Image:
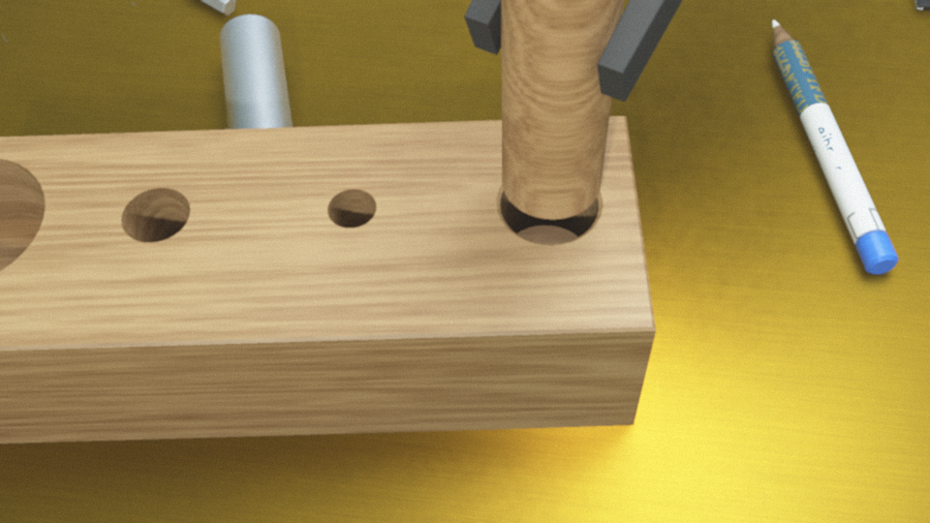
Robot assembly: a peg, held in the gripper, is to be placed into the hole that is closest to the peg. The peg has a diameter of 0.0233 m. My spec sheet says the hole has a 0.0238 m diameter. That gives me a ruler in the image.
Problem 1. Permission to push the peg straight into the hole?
Yes. It's lined up and straight, so guide it straight in.
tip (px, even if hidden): (551, 185)
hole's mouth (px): (549, 202)
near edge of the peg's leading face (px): (549, 217)
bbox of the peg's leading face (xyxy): [510, 154, 591, 217]
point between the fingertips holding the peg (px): (544, 59)
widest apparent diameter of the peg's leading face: 82 px
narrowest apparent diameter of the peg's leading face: 63 px
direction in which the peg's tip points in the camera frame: [0.03, 0.57, 0.82]
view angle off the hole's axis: 38 degrees
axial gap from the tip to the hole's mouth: 6.5 mm
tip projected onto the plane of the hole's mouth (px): (550, 201)
